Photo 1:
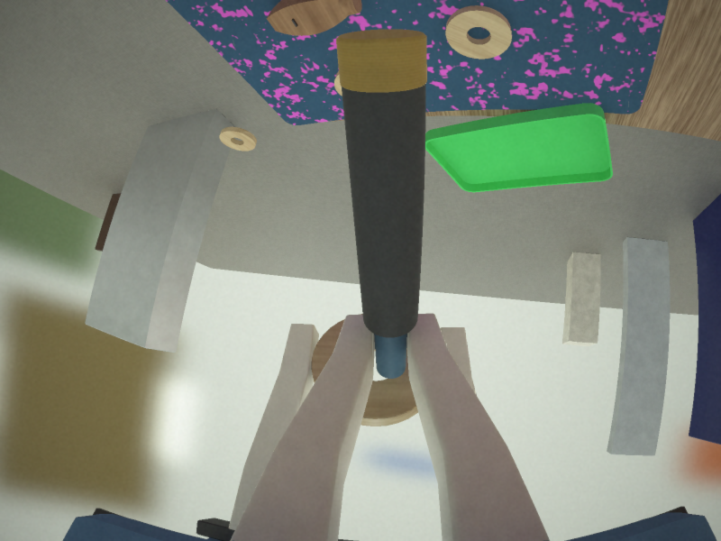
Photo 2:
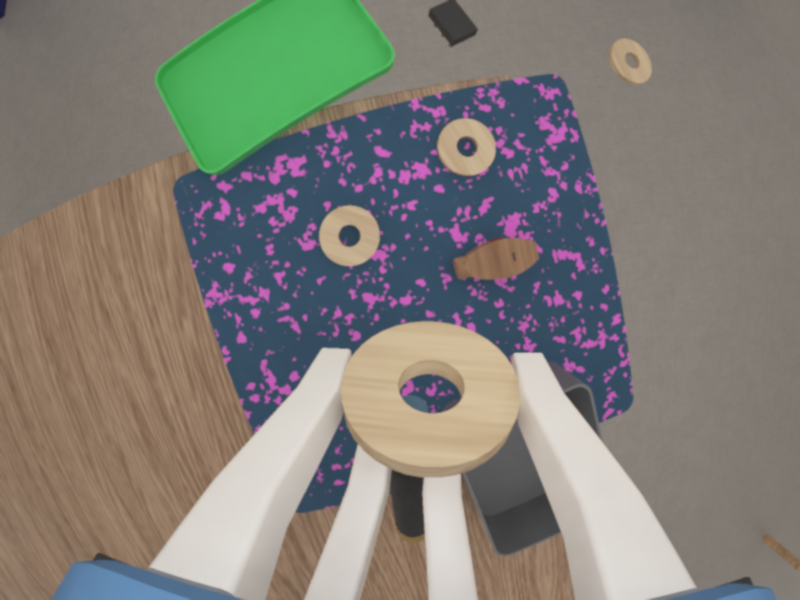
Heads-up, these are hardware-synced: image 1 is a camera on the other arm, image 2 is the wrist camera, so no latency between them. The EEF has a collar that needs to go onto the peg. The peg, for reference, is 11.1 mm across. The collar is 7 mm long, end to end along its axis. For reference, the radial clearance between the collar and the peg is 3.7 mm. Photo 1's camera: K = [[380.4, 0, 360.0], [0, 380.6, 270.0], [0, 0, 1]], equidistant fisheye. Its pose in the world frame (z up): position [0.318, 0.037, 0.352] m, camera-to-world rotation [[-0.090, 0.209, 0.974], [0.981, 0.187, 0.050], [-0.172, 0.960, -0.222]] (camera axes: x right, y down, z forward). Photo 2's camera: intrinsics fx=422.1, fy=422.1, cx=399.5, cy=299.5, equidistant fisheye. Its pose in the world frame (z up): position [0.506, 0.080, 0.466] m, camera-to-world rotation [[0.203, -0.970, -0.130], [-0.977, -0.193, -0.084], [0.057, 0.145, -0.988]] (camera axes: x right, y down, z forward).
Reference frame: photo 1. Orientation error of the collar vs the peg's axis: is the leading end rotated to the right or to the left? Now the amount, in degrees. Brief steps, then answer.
Leading end at (375, 360)
10 mm back along its center line: (375, 374)
If it were straight, that would be at (376, 374)
The difference has a component of 1.2 px to the left
At about 2.47 px/mm, that's 1.2 / 2.47 = 0.5 mm
Its back end leans asin(0.5 / 10) = 3° that way, so its leading end points to the right
Answer: 3° right

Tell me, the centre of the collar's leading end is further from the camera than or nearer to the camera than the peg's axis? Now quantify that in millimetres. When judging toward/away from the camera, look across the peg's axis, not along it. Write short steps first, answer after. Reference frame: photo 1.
Photo 1: leading end at (375, 360), peg at (391, 366)
Photo 2: leading end at (429, 399), peg at (408, 410)
Let g be the gap along the axis, d the offset away from photo 1's camera, and s the offset to the right in photo 1
s ≈ -5.6 mm
In photo 1 it looks -2.3 mm out along the axis: 0.55 g - 0.84 d - 0.03 s = -2.3
In photo 2 it looks 3.1 mm out along the axis: 0.55 g + 0.83 d + 0.14 s = 3.1
Solving: g = 1.3 mm, d = 3.8 mm
Answer: 3.8 mm further

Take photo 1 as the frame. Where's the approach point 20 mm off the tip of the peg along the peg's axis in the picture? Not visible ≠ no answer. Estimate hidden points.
(391, 392)

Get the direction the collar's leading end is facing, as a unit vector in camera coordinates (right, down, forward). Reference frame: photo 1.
[-0.02, -0.74, -0.67]

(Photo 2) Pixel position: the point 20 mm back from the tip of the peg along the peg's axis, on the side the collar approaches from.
(407, 367)

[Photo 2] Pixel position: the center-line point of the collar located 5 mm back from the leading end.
(431, 389)

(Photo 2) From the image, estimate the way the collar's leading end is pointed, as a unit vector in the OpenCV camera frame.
[-0.01, 0.74, 0.67]

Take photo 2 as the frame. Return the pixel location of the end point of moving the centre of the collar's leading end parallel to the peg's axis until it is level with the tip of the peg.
(429, 401)

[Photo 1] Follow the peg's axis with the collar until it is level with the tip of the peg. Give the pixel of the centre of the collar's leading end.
(375, 358)

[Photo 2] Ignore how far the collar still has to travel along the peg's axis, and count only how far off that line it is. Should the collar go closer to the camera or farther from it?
Closer

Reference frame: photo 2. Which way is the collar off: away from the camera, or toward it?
away
